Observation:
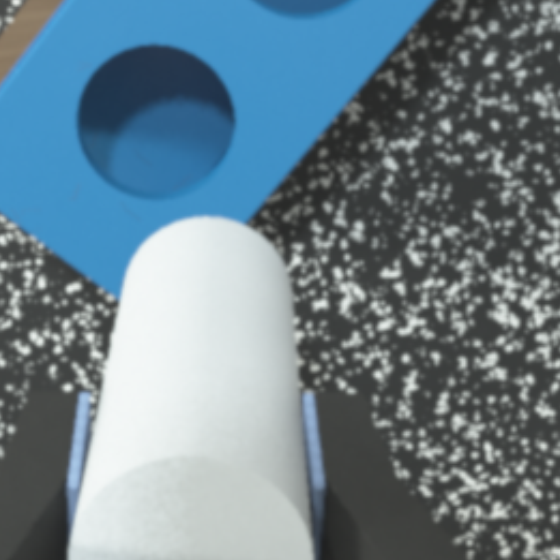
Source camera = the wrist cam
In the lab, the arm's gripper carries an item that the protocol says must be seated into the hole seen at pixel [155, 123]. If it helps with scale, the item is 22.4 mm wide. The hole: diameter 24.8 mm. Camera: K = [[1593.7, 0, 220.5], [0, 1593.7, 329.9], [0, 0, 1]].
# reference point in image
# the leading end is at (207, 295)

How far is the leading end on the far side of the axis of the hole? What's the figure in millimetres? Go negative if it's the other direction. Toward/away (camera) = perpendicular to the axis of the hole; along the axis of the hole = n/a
11.5

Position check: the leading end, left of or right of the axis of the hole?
right

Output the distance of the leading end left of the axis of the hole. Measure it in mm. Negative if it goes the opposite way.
-10.5

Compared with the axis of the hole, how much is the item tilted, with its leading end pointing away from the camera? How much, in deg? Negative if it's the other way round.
0
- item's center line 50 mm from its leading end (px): (197, 460)
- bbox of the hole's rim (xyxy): [76, 44, 235, 200]
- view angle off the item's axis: 20°
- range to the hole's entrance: 24.9 cm
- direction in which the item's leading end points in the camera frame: [0.01, -0.36, 0.93]

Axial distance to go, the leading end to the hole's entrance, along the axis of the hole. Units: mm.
Unclear when looking along the axis: roughly 27 to 53 mm. A look from the side would settle it.
